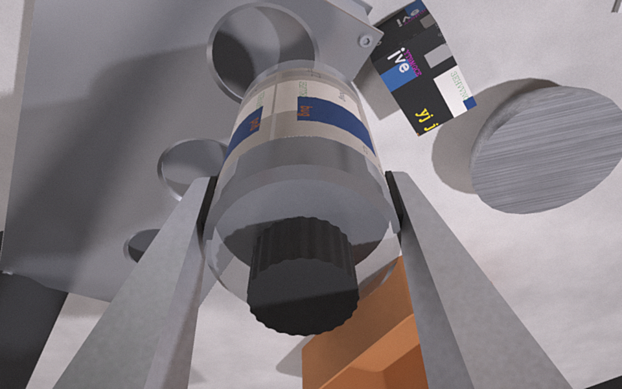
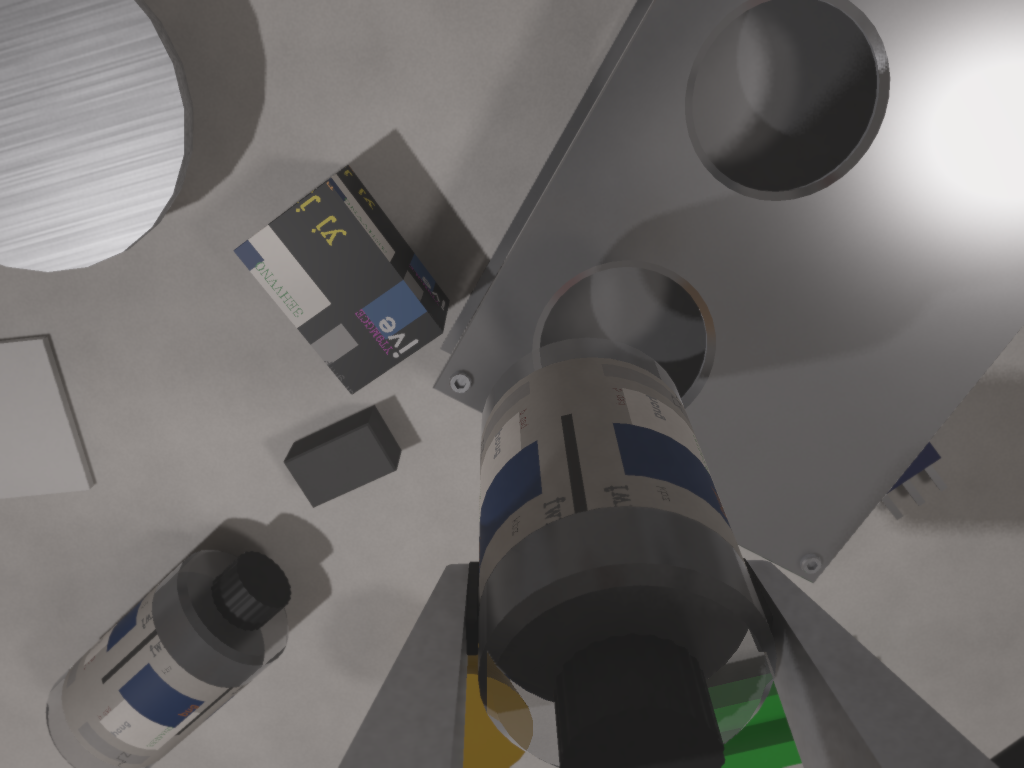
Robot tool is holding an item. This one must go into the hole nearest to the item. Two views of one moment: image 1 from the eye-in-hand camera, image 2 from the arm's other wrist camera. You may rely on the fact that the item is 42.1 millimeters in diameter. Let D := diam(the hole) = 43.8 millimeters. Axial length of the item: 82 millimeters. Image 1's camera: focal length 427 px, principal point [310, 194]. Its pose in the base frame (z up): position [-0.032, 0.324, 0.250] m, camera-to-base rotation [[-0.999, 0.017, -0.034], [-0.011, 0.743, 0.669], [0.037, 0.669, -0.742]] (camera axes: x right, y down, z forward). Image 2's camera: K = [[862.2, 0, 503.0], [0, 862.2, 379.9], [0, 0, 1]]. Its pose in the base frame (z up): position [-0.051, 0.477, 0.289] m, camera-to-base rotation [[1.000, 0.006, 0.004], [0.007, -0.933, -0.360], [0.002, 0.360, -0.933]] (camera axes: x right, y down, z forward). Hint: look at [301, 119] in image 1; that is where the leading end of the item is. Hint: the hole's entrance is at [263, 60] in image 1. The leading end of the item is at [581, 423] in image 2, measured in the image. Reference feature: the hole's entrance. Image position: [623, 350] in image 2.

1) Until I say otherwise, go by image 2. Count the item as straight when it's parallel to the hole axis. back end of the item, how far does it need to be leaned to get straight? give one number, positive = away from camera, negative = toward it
-7.9°
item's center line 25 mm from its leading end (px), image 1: [301, 154]
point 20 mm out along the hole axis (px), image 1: [261, 83]
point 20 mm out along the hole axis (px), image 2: [635, 378]
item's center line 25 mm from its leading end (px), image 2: [594, 495]
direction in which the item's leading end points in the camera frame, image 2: [-0.02, -0.49, 0.87]
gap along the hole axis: 46 mm
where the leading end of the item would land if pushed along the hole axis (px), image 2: [565, 350]
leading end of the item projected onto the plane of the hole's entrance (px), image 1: [299, 60]
